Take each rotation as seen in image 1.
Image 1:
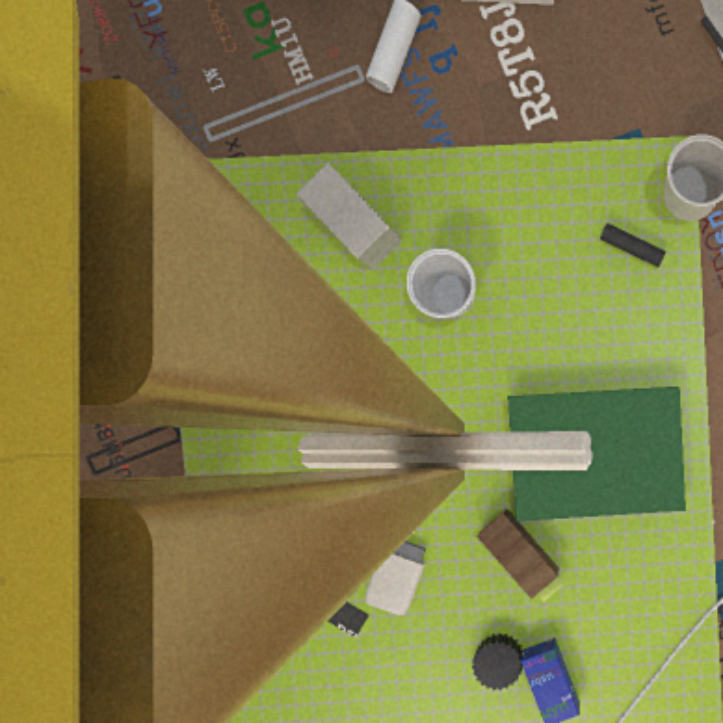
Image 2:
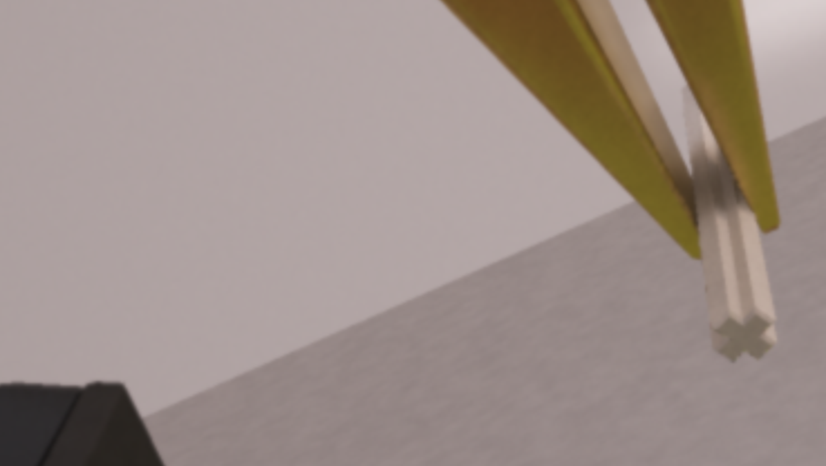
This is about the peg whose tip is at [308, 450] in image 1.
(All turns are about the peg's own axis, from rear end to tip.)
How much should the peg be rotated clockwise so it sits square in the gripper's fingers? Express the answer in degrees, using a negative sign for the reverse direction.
-26
